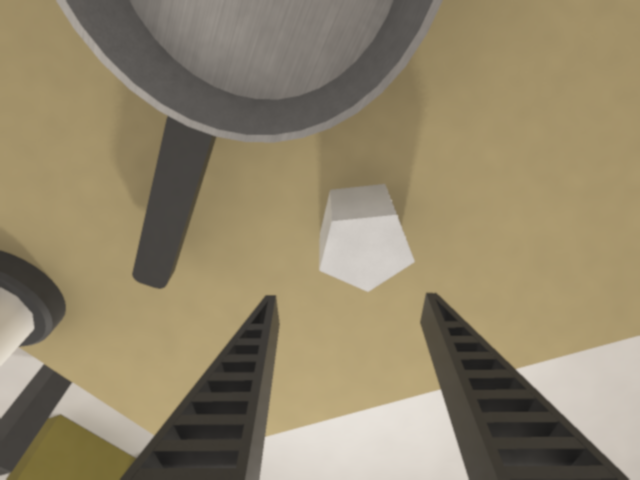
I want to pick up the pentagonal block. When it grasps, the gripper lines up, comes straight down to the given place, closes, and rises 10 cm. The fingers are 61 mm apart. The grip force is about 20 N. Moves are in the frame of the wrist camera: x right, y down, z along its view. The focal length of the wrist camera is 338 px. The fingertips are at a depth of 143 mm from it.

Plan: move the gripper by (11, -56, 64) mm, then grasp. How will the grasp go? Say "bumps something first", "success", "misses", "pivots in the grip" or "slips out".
success

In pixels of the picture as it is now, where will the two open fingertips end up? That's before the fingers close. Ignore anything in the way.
(309, 197) and (409, 195)

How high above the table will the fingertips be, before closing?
13 mm
